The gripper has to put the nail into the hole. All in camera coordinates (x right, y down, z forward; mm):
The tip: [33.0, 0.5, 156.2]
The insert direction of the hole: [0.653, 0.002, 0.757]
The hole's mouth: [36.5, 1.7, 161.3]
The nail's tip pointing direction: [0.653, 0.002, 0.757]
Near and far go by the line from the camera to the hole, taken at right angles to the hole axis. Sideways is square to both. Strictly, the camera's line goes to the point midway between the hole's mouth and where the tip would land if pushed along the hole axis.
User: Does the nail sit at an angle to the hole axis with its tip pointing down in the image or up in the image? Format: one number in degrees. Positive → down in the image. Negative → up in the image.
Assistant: 0
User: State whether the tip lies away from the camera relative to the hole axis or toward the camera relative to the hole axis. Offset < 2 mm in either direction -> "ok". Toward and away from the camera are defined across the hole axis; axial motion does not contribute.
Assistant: ok
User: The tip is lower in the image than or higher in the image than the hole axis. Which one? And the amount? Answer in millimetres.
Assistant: higher, 1.2 mm
